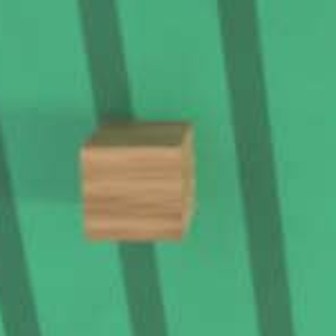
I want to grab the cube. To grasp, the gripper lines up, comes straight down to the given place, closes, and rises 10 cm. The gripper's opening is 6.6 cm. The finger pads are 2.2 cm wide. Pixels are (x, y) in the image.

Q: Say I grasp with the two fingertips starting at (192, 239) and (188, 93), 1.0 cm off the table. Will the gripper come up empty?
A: No.
